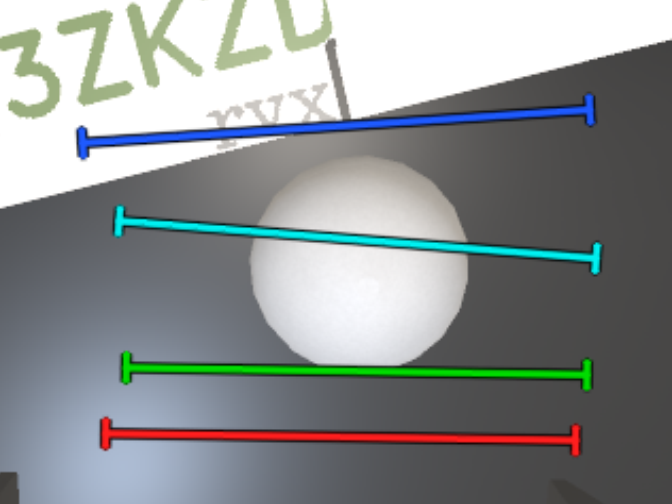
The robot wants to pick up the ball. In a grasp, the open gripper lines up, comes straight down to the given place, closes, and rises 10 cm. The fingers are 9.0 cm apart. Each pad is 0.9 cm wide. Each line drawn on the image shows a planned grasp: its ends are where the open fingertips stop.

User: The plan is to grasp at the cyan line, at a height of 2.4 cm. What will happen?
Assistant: It's held firmly, and lifts cleanly.
